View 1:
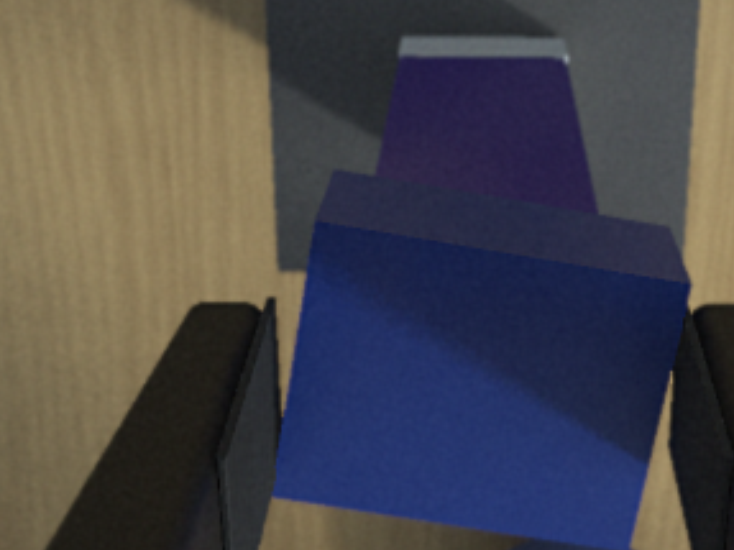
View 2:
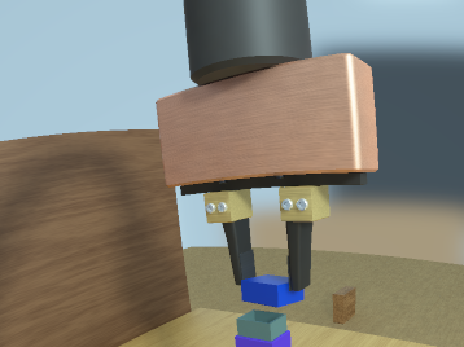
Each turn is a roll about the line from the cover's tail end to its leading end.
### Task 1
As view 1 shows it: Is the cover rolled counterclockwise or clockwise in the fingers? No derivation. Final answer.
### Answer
clockwise

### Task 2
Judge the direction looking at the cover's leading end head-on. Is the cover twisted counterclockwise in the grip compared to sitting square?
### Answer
yes

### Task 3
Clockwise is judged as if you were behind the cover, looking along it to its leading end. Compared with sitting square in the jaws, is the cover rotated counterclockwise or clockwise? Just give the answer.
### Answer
clockwise

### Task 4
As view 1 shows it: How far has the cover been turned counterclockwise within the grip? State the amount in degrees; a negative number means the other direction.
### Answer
-10

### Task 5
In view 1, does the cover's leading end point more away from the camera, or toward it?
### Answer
away
